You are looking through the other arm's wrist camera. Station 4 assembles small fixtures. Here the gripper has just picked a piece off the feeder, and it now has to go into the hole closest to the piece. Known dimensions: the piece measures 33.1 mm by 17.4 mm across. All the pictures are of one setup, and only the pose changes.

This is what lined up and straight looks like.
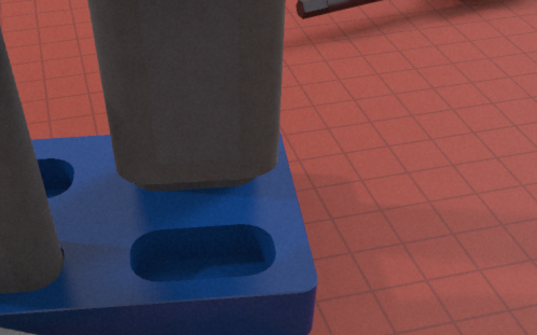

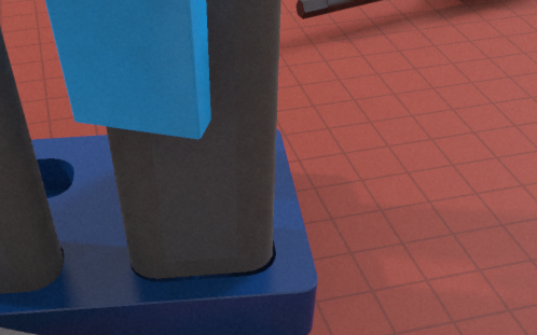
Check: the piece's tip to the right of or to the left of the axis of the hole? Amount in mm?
0.3 mm left
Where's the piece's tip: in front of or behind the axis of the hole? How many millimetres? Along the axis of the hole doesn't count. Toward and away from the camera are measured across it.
0.1 mm behind
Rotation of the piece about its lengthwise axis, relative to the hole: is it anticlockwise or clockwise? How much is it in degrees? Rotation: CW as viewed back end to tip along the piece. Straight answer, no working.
0°
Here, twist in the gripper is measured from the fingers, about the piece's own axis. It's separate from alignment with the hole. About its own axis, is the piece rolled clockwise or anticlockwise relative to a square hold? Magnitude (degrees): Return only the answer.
21° anticlockwise
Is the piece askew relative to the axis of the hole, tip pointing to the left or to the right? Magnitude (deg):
0°
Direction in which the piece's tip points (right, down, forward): [0.03, 0.67, 0.74]
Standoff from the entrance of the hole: 0.3 mm

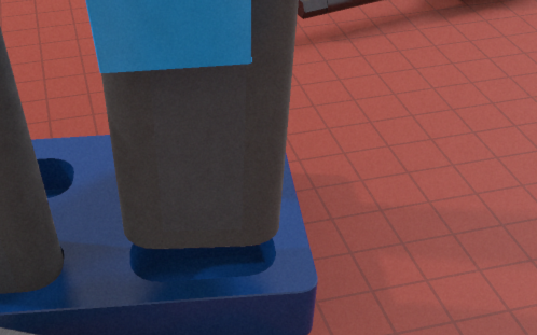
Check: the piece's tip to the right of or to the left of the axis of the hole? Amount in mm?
0.1 mm right
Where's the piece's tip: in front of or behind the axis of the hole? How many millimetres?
5.1 mm in front
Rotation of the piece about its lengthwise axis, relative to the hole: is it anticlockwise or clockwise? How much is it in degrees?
1° clockwise
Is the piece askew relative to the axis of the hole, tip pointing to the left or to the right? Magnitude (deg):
1° left
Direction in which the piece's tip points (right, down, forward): [-0.01, 0.66, 0.75]
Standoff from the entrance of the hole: 13.2 mm

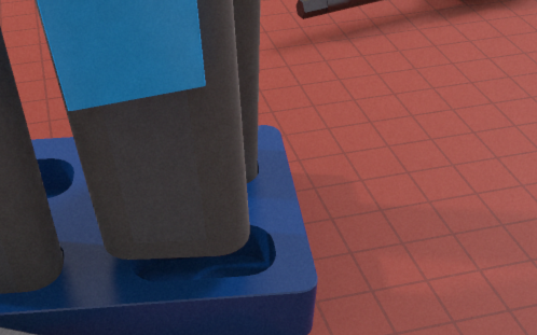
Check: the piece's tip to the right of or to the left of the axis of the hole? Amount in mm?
5.6 mm left
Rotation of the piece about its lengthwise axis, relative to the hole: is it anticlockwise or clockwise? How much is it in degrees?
7° clockwise
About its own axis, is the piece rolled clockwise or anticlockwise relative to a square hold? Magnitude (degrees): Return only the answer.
15° clockwise
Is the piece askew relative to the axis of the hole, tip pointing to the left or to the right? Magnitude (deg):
4° right
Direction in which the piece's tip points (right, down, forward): [0.08, 0.69, 0.72]
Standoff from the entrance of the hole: 5.5 mm
